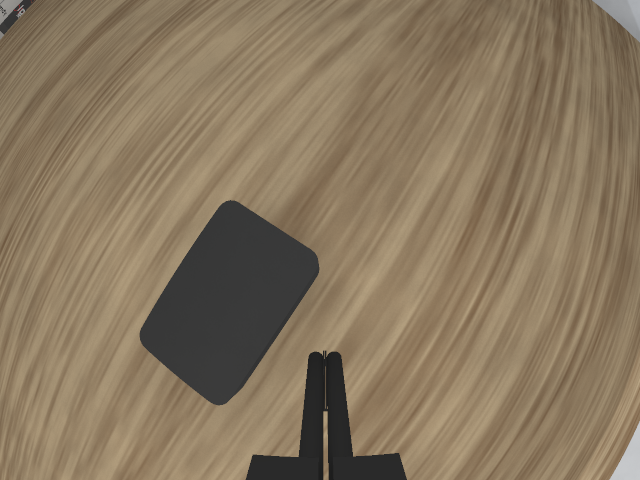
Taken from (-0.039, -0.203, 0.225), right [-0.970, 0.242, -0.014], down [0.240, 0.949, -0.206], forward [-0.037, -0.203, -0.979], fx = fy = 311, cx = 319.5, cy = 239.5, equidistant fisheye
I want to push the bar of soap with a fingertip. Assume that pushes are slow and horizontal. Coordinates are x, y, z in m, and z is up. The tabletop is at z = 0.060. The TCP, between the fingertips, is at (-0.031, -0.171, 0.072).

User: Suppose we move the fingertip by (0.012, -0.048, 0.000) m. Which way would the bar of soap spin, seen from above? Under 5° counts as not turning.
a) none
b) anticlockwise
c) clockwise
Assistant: b

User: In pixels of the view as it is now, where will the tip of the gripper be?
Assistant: (277, 283)

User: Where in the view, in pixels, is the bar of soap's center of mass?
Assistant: (229, 303)

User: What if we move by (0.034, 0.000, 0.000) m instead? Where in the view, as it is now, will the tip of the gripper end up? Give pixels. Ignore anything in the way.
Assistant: (258, 384)

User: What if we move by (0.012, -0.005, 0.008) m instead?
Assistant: (296, 370)

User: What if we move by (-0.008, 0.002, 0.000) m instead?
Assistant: (342, 370)

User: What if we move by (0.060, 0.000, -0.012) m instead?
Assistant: (218, 386)

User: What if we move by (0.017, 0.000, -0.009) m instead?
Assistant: (293, 374)

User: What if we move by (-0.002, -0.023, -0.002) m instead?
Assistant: (317, 324)
